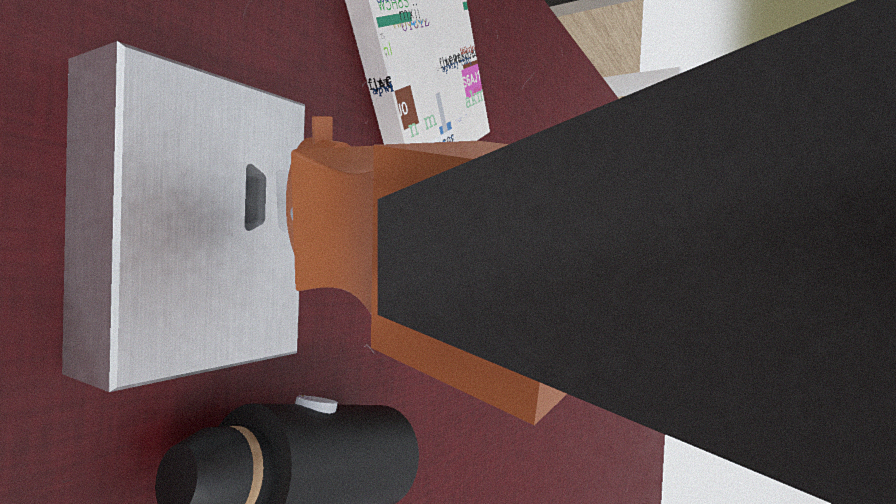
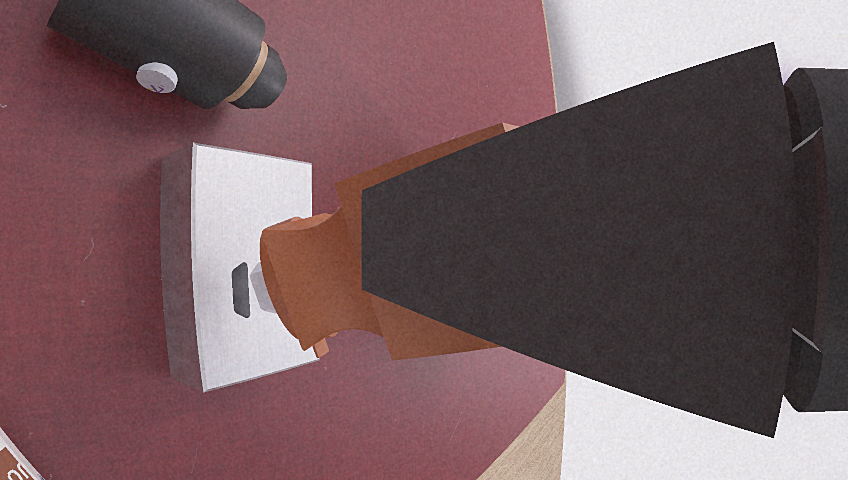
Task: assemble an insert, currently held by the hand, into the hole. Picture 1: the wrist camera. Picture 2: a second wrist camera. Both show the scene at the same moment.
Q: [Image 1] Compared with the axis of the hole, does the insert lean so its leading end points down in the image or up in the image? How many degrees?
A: 10° up
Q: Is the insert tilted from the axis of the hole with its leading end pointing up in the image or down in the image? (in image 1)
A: up
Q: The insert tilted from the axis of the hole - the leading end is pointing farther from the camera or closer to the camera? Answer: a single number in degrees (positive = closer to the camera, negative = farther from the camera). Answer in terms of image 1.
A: -5
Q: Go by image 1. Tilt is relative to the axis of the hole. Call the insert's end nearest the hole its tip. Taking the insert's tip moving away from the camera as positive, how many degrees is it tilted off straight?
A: 5°
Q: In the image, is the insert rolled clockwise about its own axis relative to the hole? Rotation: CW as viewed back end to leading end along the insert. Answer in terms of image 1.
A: no
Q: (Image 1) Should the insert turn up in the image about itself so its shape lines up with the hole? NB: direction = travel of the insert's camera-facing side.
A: yes
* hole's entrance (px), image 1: (255, 198)
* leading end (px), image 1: (283, 199)
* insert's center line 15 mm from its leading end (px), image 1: (327, 211)
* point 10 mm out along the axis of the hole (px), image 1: (284, 197)
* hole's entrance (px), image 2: (240, 290)
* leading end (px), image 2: (259, 290)
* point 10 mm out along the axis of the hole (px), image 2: (262, 292)
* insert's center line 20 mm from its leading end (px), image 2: (316, 276)
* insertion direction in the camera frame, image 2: [-0.86, 0.05, 0.51]
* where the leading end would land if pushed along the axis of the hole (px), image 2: (239, 289)
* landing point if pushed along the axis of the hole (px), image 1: (257, 199)
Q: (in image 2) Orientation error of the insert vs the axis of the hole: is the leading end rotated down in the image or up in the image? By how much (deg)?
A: 11° down
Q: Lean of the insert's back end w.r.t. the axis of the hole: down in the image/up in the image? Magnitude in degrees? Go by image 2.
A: 11° up
